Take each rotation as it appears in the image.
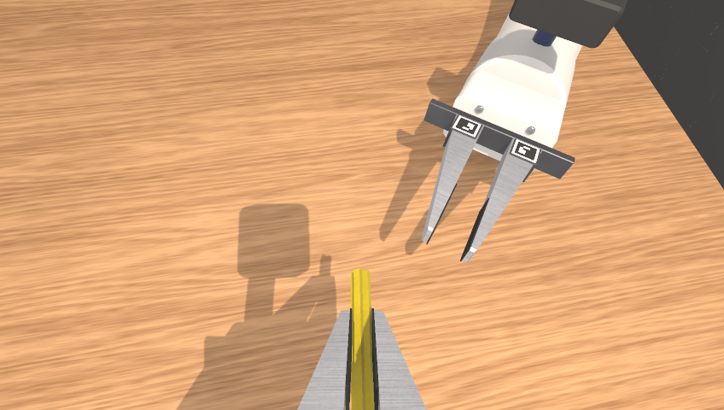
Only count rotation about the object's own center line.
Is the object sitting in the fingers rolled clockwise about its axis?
No
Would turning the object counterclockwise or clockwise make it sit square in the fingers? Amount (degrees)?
25° clockwise
